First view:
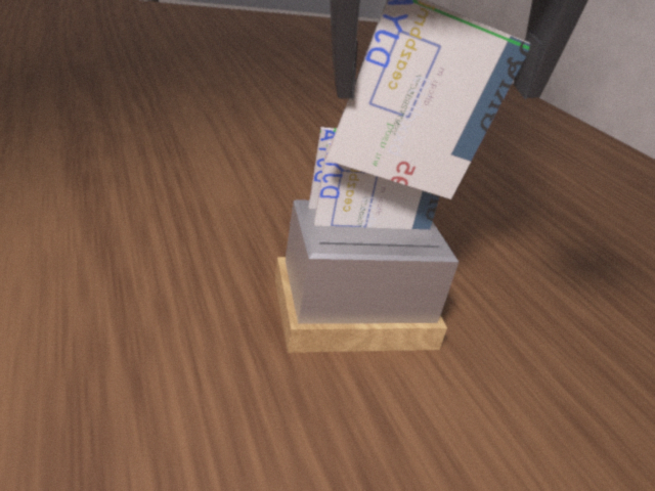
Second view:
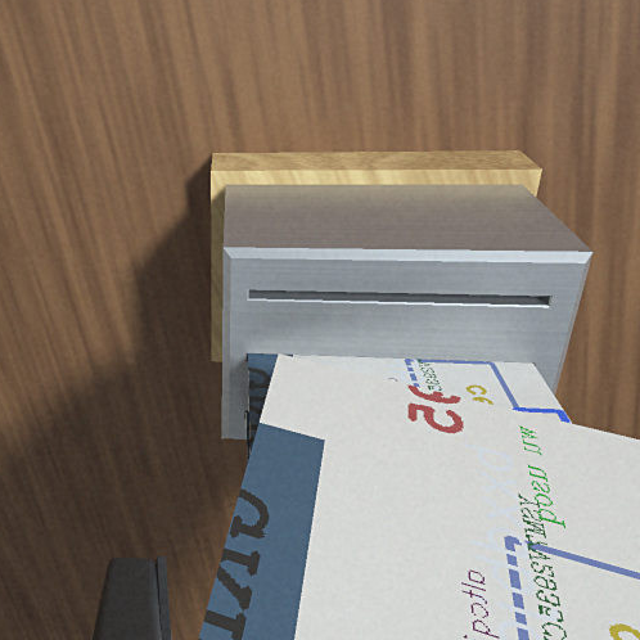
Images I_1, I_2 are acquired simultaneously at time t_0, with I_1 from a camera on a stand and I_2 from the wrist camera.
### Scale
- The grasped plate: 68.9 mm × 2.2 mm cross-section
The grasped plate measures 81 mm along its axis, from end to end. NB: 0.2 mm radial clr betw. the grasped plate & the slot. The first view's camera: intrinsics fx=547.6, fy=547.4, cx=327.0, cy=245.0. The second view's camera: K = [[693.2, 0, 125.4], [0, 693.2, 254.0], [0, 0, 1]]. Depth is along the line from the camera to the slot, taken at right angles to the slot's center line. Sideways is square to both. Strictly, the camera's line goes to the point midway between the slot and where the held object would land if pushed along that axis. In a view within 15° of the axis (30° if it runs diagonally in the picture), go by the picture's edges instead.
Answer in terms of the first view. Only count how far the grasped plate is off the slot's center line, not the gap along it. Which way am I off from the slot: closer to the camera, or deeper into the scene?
Closer to the camera.

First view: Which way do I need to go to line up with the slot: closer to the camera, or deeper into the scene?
Deeper into the scene.

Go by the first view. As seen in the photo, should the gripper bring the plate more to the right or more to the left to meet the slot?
It should bring it more to the right.

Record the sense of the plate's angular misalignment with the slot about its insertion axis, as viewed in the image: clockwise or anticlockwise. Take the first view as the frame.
clockwise

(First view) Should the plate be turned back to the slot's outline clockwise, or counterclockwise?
counterclockwise

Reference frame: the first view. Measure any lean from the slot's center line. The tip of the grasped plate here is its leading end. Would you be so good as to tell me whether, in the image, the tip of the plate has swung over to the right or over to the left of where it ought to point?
It has swung 11° over to the left.

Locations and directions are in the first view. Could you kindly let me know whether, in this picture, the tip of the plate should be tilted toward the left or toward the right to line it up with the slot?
The tip should be tilted toward the right.

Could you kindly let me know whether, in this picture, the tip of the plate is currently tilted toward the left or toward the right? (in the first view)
The tip is tilted toward the left.

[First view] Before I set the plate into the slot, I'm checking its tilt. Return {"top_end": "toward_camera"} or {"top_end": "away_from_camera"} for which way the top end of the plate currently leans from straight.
{"top_end": "away_from_camera"}

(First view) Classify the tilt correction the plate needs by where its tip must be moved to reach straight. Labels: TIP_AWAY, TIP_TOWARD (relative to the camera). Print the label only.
TIP_AWAY

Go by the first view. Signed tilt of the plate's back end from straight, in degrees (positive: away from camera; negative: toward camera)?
+5°
